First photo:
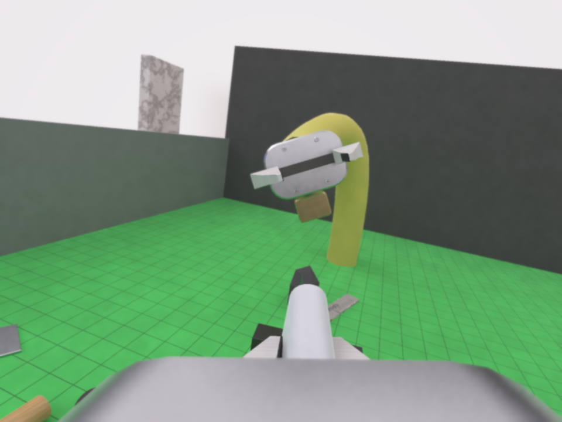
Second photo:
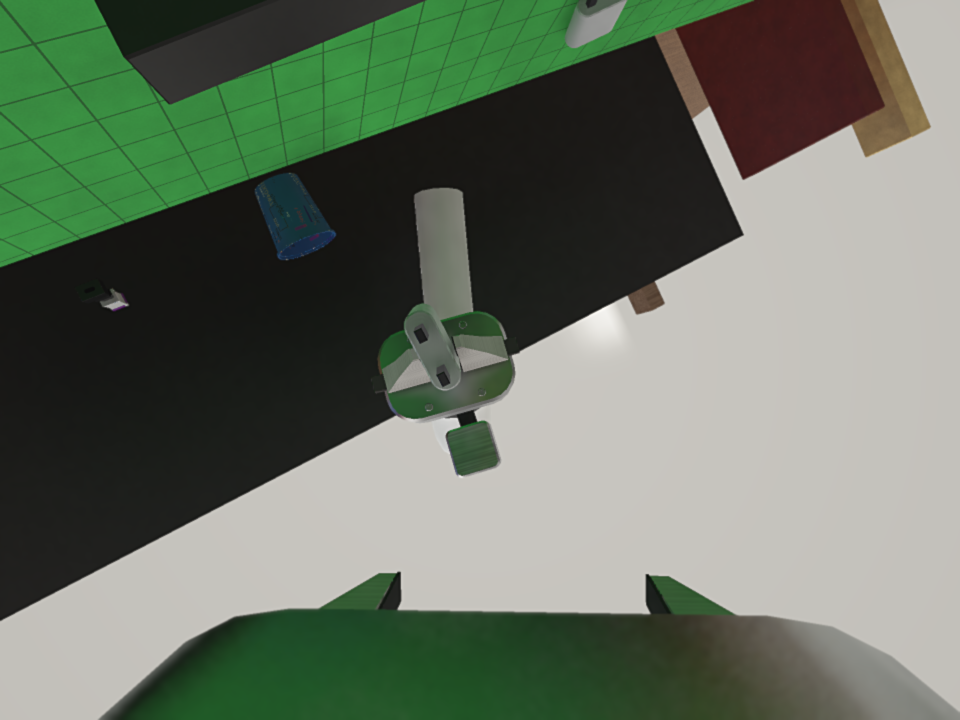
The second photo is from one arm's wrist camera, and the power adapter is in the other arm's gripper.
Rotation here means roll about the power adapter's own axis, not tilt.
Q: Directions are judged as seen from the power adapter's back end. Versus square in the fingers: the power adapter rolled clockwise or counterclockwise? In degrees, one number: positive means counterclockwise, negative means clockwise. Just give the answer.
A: -11
